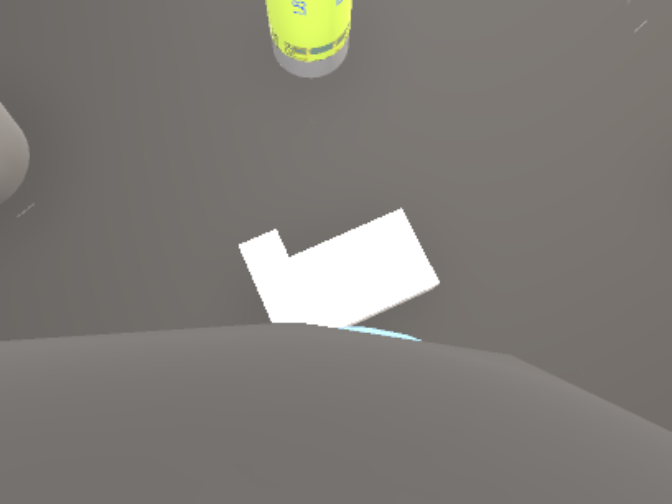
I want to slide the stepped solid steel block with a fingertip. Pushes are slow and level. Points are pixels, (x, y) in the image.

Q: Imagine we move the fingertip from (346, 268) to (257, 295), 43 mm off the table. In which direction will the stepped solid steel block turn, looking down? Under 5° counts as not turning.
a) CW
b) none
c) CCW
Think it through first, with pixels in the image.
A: In the image, it goes mostly left.
The center of mass is at (323, 286). Projected to the push's height, it's at (323, 276).
The push's line passes through the center of mass.
Pushing left, through the center of mass, slides it with almost no turn.
Answer: b
